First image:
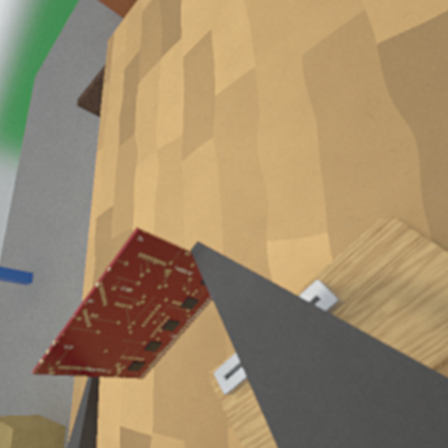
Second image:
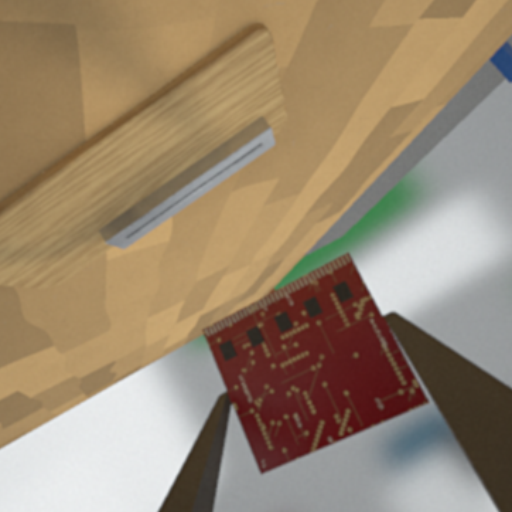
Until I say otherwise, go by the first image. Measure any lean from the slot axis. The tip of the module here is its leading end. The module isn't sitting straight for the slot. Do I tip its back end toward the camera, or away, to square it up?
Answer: Away
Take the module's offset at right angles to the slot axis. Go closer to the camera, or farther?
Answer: Closer.
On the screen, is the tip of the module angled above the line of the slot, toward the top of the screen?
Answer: No
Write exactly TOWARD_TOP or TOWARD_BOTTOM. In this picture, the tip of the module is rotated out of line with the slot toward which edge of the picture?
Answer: TOWARD_BOTTOM
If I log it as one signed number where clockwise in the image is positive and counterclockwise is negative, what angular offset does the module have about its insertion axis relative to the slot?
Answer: -7°
